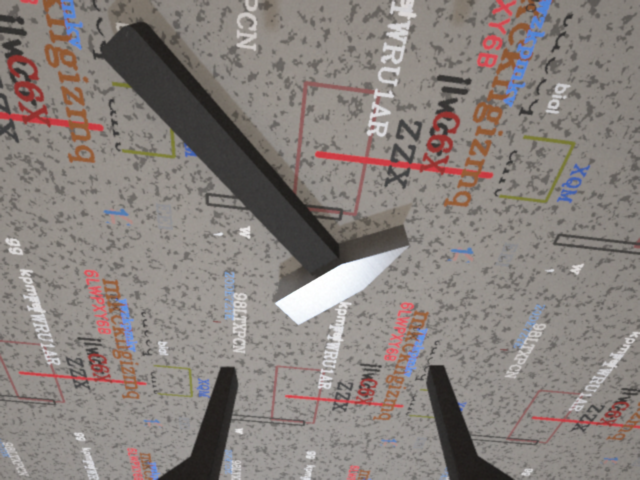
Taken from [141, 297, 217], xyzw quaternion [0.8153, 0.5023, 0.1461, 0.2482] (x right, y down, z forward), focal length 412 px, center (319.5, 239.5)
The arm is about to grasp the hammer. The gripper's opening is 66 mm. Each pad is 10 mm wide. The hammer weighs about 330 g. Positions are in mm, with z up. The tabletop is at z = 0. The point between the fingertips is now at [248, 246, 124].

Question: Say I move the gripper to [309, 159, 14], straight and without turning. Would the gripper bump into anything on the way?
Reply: No.

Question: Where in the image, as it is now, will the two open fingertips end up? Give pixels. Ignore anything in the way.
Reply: [208, 332] and [303, 331]

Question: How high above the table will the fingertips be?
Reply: 14 mm

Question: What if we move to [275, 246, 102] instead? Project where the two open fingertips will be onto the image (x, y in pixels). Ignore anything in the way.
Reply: [281, 371] and [438, 370]

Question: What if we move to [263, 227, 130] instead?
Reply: [213, 430] and [393, 429]
